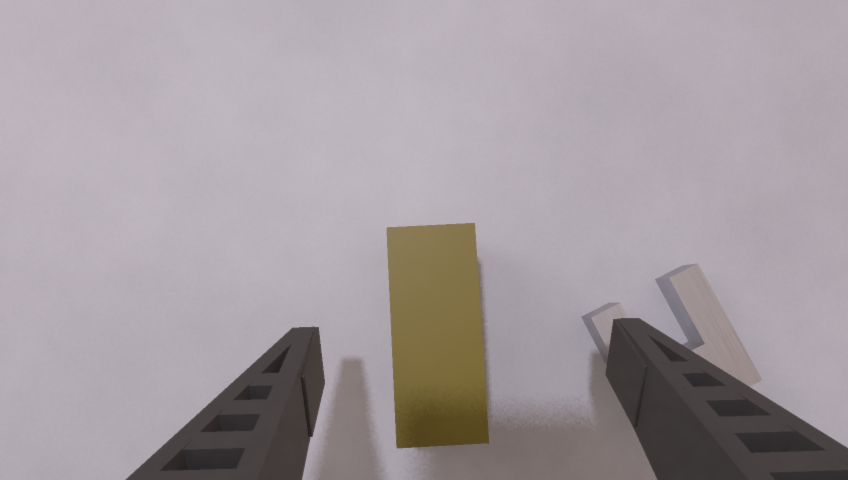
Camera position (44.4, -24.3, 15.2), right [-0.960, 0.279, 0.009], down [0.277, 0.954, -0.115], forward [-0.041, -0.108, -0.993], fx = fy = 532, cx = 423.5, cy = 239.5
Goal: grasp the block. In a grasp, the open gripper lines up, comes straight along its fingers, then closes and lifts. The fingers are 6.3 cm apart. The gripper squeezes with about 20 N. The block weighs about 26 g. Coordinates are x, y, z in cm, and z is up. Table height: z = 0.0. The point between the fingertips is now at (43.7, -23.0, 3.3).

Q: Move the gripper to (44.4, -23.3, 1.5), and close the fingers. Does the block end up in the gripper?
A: Yes
